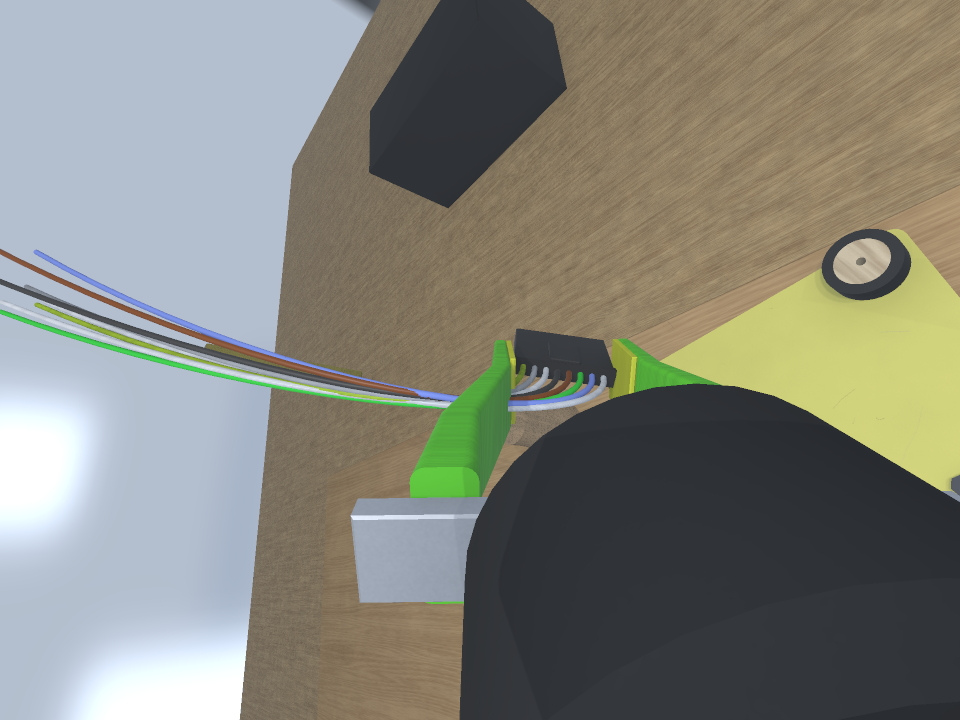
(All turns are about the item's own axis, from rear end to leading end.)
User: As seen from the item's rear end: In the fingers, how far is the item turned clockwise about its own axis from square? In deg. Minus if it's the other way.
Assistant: 7
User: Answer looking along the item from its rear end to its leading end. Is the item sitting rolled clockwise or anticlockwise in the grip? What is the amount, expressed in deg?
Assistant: Clockwise, 7°
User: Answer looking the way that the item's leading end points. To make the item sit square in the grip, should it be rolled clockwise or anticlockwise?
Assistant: Anticlockwise
